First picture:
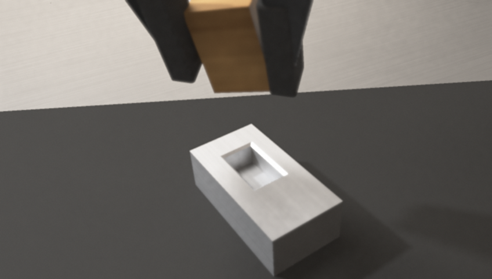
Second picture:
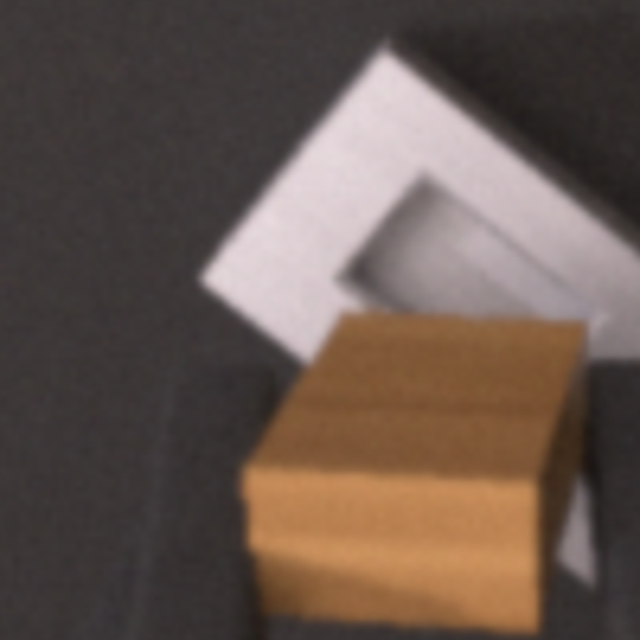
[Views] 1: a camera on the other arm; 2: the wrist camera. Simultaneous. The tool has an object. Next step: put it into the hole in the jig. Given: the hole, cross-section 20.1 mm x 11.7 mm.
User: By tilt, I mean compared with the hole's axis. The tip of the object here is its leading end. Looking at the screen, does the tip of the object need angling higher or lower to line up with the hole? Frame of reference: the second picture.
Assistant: Lower

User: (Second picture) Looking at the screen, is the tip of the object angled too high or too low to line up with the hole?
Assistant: Too high

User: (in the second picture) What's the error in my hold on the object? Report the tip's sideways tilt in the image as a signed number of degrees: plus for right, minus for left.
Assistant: 9°

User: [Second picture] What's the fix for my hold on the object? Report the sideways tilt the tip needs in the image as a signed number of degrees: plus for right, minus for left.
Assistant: -9°

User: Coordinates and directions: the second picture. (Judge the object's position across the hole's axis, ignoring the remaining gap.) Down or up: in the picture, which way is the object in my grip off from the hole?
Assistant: up

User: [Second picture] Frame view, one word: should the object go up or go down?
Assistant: down

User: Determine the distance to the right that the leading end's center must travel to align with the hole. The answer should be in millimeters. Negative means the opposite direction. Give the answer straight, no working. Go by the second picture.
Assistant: 0.2

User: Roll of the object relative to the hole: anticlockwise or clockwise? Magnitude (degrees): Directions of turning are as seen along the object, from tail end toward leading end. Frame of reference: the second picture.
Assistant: anticlockwise, 40°
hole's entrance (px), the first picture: [252, 164]
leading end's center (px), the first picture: [247, 81]
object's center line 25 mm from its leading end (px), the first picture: [224, 8]
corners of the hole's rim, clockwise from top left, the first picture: [223, 156], [250, 143], [283, 173], [255, 187]
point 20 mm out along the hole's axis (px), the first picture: [249, 117]
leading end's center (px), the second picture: [465, 378]
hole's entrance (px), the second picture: [470, 298]
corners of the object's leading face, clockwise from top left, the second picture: [341, 309], [587, 319], [588, 448], [347, 435]
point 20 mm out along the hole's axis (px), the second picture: [468, 352]
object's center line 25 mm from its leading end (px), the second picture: [401, 529]
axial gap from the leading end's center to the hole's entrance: 32.7 mm
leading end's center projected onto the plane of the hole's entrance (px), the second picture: [468, 286]
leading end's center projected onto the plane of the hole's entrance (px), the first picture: [253, 162]

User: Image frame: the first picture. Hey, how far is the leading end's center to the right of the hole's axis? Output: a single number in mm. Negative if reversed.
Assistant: 0.2

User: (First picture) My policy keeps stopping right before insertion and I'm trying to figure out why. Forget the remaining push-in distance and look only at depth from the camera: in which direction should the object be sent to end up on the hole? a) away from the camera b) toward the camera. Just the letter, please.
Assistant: b

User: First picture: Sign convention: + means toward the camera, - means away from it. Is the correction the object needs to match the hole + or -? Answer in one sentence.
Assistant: The correction is +.
